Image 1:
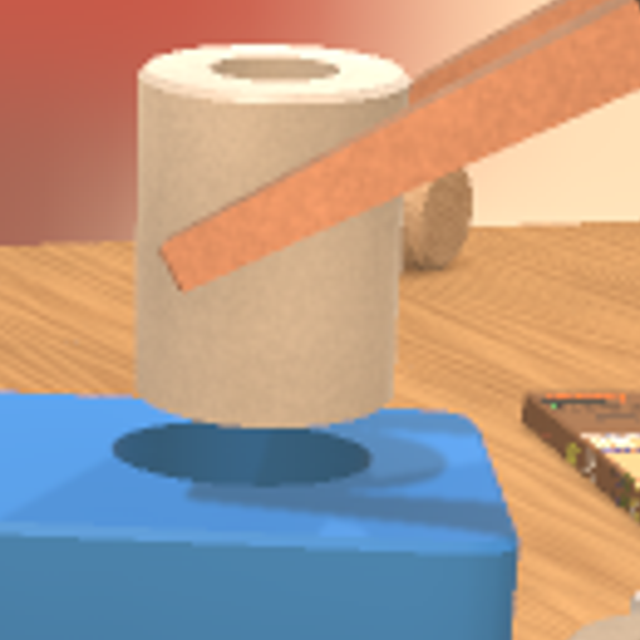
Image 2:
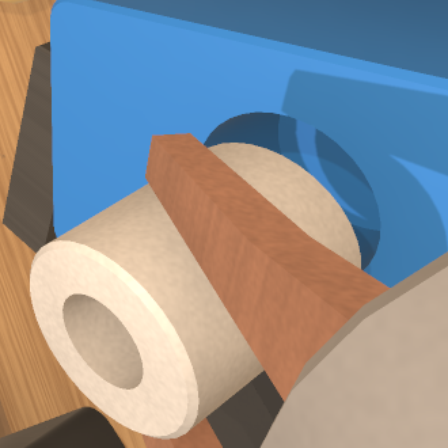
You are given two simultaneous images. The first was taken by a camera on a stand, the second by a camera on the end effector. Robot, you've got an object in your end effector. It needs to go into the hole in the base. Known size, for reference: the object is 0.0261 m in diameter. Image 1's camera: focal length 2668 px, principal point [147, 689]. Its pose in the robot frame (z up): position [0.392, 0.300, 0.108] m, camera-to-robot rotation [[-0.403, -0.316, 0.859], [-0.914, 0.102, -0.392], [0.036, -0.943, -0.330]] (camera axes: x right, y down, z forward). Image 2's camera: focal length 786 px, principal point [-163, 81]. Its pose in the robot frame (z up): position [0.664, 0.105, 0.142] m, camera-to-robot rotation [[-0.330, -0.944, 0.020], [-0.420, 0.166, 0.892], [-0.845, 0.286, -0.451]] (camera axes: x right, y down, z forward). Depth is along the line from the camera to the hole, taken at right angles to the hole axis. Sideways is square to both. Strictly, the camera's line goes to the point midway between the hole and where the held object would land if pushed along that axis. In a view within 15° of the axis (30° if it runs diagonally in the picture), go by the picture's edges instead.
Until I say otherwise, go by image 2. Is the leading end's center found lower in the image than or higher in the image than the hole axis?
Lower
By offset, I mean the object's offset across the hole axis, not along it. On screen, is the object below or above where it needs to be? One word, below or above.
below
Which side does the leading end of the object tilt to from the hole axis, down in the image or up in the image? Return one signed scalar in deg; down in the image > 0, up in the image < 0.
-2
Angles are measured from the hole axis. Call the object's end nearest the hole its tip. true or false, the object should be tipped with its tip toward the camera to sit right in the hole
false
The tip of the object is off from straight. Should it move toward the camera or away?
away
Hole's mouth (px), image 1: [242, 452]
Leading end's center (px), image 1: [263, 387]
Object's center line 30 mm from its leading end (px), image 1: [273, 87]
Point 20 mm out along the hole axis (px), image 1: [251, 256]
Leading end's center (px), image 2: [262, 229]
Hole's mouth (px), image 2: [280, 199]
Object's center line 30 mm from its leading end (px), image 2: [111, 333]
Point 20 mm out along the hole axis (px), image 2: [191, 253]
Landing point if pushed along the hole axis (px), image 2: [292, 210]
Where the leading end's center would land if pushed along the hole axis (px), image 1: [260, 455]
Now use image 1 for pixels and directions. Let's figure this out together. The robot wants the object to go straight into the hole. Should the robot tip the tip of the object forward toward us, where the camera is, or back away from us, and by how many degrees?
Forward toward us, 5 degrees.
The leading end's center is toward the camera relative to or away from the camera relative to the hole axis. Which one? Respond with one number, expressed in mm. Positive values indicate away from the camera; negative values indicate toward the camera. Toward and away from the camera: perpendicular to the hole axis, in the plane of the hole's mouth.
-1.0
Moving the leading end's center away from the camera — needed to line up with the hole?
Yes
